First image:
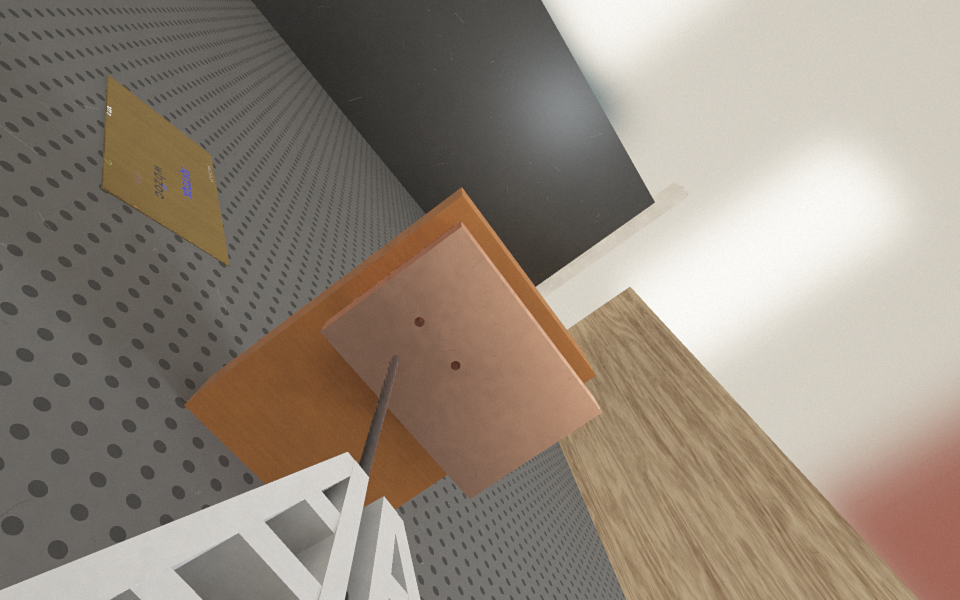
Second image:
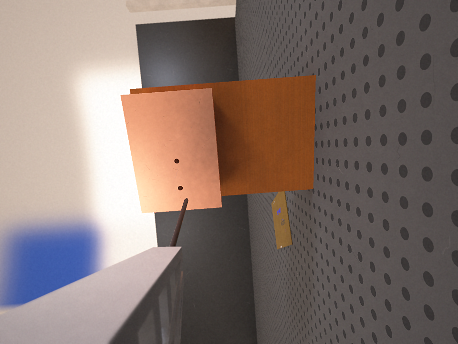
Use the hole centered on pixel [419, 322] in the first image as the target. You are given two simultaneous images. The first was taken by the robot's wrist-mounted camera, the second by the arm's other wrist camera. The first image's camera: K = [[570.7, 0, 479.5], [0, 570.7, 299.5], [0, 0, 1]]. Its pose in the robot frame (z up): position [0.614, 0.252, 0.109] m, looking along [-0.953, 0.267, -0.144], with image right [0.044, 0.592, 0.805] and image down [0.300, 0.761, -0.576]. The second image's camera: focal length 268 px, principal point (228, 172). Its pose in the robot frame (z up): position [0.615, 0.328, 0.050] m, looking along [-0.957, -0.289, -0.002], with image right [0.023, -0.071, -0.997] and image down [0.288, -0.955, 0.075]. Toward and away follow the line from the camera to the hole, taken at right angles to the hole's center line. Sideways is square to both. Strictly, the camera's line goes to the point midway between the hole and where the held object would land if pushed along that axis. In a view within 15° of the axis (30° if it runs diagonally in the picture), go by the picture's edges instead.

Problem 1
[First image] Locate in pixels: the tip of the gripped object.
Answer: (396, 353)
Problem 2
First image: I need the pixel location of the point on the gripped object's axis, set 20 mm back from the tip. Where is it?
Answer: (384, 396)
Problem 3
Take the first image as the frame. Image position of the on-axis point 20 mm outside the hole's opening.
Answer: (413, 355)
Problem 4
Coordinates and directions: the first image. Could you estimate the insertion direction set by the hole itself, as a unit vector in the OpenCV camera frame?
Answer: [-0.04, -0.30, 0.95]
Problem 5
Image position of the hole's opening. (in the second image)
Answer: (180, 188)
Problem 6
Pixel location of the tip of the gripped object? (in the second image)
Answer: (187, 198)
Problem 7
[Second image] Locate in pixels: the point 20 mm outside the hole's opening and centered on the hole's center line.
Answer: (173, 204)
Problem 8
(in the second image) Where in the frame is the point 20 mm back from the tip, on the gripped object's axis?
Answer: (181, 218)
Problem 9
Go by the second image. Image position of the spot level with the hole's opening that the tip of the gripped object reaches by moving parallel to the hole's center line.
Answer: (190, 188)
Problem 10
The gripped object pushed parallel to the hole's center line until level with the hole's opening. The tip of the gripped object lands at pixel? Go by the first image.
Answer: (401, 332)
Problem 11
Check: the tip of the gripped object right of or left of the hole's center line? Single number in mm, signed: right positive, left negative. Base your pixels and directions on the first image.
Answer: -3.6
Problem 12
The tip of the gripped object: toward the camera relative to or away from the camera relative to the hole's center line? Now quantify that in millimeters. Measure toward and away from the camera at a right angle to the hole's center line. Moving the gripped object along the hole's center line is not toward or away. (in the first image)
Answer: away, 3.5 mm
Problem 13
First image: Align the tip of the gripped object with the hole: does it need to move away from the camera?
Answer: no
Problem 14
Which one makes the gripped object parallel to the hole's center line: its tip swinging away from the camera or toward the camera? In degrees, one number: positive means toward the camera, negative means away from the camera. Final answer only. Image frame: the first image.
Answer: 0
